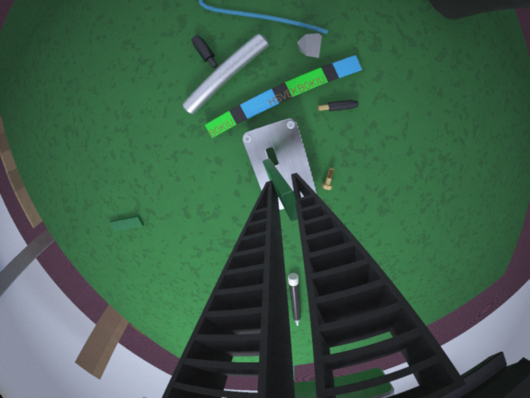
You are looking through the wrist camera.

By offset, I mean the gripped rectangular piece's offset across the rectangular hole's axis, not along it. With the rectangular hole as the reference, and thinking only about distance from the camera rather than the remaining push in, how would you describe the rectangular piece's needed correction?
Closer to the camera

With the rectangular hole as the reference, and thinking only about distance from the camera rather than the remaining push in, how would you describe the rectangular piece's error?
Further from the camera than the target

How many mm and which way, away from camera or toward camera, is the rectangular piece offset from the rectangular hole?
2.3 mm away from the camera.

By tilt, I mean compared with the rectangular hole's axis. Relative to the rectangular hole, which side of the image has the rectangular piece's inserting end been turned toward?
Left

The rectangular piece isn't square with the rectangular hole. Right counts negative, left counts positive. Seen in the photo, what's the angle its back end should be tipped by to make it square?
12°

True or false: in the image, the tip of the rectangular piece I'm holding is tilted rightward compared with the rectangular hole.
False

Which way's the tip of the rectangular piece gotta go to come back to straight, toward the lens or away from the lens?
Toward
